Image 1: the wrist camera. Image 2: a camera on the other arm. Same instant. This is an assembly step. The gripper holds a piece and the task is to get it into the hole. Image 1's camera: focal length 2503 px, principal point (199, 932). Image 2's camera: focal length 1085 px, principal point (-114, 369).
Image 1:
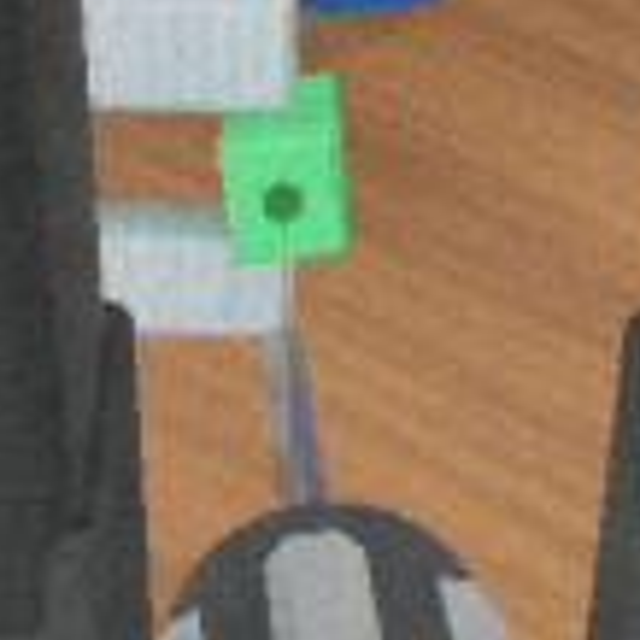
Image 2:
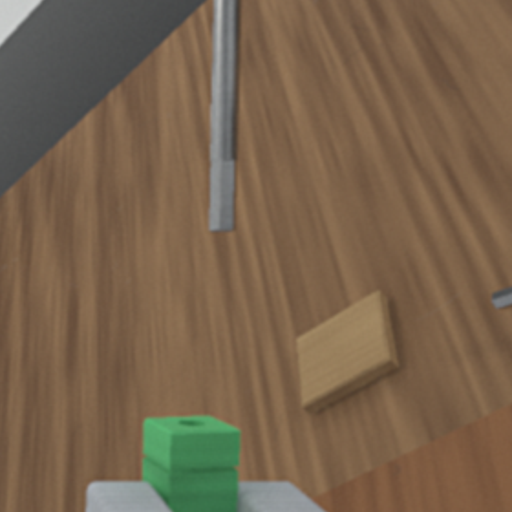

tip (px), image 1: (280, 345)
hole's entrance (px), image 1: (282, 203)
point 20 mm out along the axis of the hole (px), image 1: (276, 272)
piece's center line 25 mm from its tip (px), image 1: (297, 461)
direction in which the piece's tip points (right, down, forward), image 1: [-0.02, -0.53, 0.85]
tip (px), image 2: (222, 231)
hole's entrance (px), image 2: (191, 423)
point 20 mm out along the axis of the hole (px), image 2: (196, 286)
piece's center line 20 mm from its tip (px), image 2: (225, 89)
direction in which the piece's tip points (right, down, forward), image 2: [0.00, 1.00, 0.09]
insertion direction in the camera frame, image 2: [0.01, 0.99, 0.16]
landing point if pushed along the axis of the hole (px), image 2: (214, 422)
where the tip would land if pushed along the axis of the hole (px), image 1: (287, 242)

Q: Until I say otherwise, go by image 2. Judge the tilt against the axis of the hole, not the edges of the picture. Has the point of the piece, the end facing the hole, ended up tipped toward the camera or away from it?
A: Toward the camera

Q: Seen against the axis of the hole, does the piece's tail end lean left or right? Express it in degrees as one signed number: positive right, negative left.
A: -1

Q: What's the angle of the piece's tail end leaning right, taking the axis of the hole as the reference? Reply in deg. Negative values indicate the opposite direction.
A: -1

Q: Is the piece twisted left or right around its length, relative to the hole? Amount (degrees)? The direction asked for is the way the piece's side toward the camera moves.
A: Unclear from this view: probably between 23° left and 8° right. A closer look or another angle would help.
